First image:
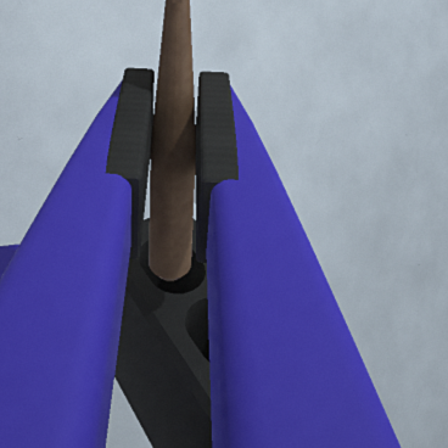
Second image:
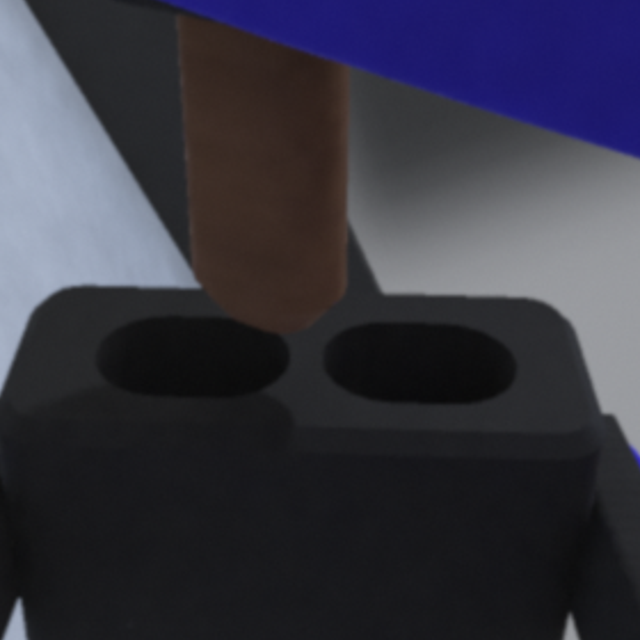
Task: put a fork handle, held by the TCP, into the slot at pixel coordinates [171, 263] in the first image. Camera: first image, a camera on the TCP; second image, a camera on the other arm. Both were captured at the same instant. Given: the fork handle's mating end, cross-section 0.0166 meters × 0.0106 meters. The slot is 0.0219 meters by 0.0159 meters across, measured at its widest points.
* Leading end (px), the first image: (170, 265)
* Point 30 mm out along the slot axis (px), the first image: (174, 176)
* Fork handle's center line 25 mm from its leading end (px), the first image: (172, 186)
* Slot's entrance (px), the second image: (193, 354)
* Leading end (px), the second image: (269, 311)
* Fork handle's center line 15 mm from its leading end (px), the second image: (266, 180)
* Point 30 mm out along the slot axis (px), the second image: (185, 104)
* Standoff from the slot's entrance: 9.8 mm
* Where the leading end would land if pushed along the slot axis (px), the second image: (268, 388)
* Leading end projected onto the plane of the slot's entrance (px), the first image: (169, 293)
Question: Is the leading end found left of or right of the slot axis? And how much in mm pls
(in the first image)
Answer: 0.3 mm left
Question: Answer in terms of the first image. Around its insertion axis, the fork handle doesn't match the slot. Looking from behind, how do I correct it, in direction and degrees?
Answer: Counter-clockwise by 32°
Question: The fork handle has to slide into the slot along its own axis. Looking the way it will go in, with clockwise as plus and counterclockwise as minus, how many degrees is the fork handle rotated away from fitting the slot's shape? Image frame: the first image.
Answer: +32°
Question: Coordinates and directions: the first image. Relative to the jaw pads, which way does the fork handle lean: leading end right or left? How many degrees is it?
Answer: 1 degree right
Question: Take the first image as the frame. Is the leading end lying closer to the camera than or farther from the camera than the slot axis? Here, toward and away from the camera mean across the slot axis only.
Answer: Closer
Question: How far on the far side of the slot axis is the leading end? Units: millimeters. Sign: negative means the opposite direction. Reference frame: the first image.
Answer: -10.5
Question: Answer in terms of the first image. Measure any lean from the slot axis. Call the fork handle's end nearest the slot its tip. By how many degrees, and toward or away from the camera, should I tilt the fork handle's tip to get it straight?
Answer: 2 degrees, away from the camera.
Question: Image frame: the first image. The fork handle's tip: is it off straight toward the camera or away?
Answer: Toward, by 2°.
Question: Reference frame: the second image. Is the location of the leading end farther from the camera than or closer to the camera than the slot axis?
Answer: Closer
